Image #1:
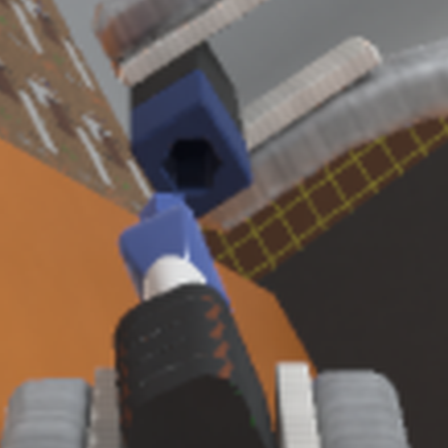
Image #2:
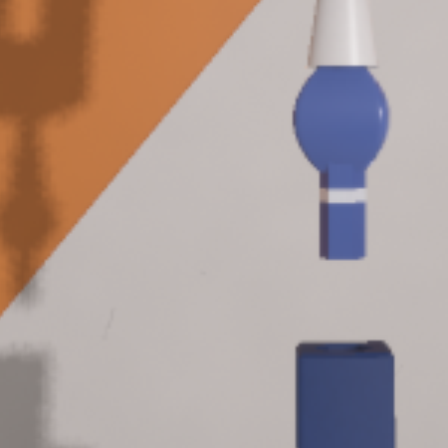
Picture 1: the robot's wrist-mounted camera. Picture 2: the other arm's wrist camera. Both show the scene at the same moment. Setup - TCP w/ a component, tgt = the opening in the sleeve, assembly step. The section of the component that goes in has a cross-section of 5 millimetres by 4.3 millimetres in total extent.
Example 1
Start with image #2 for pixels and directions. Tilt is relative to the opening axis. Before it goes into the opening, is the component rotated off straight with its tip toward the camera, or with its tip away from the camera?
It's rotated with its tip away from the camera.
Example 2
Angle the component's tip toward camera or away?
toward
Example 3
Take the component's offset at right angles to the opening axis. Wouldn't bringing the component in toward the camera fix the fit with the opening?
Yes
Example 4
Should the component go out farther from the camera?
No
